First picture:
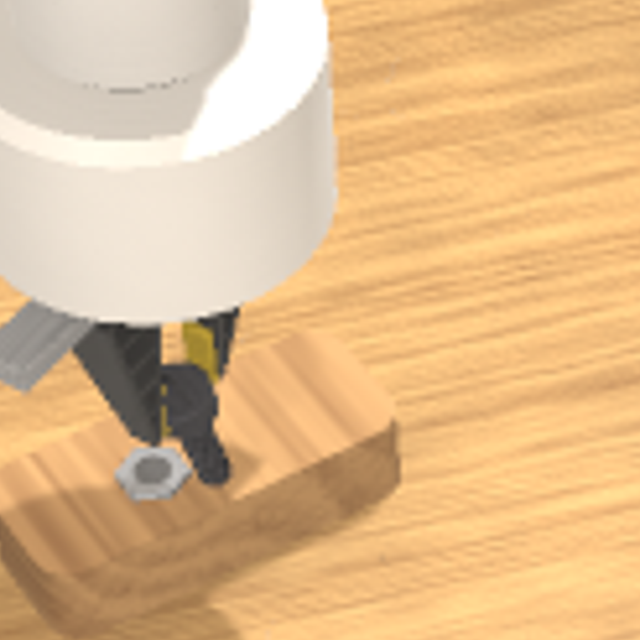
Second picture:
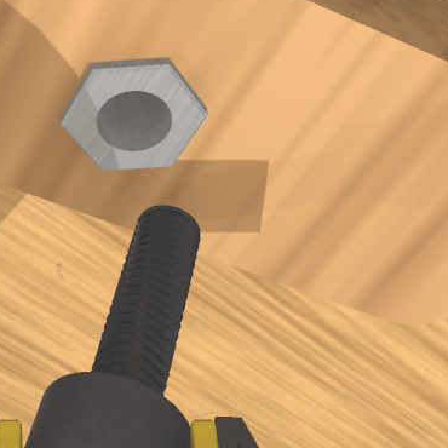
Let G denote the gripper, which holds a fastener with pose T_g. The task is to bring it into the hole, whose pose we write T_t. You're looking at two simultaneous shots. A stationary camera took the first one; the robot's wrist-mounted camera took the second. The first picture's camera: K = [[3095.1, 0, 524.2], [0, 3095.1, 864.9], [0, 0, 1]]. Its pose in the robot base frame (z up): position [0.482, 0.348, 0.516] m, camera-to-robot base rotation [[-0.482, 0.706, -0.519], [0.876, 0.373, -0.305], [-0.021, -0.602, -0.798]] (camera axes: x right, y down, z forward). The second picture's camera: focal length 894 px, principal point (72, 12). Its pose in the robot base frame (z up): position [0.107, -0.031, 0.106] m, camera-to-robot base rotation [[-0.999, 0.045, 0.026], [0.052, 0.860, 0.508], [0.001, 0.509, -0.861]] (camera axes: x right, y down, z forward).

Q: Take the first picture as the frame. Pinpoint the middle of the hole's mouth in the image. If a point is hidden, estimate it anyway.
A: (152, 470)
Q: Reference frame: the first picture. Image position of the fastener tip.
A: (215, 472)
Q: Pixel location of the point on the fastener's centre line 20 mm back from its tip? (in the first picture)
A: (193, 426)
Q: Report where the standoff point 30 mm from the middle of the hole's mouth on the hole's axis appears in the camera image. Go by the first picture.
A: (135, 371)
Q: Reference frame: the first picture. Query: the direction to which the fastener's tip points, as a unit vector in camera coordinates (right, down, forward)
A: [0.15, 0.38, 0.91]
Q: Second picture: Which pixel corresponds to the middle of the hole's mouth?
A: (134, 121)
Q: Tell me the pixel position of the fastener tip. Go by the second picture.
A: (169, 227)
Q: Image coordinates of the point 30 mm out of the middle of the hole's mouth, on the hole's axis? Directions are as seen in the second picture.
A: (155, 332)
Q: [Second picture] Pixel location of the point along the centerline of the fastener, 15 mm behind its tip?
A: (143, 325)
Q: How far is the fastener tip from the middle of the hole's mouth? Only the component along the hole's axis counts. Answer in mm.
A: 3 mm
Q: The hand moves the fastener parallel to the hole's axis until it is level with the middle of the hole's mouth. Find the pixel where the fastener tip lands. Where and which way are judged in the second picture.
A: (167, 213)
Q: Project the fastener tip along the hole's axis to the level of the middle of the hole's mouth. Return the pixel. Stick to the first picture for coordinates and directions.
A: (216, 480)
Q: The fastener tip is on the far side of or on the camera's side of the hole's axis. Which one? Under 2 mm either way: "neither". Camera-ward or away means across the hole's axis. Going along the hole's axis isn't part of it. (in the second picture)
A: Far side
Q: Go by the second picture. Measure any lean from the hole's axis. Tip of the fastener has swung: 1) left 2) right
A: 2
